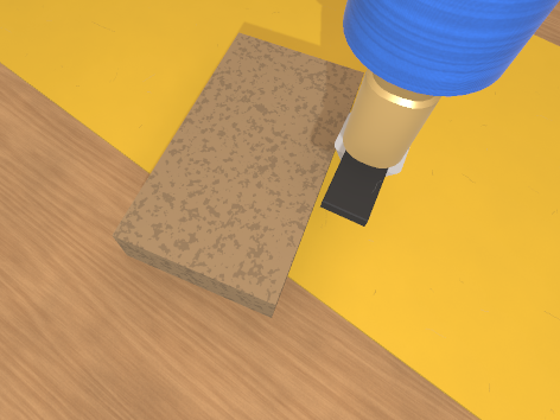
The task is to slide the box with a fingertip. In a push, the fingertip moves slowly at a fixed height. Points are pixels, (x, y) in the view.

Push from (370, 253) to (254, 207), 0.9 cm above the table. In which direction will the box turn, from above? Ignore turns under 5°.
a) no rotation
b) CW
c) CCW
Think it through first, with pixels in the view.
In the view, it goes mostly left.
The center of mass is at (253, 158). Projected to the push's height, it's at (253, 163).
The push's line passes below the center of mass.
Pushing left, below the center of mass, turns it clockwise.
Answer: b
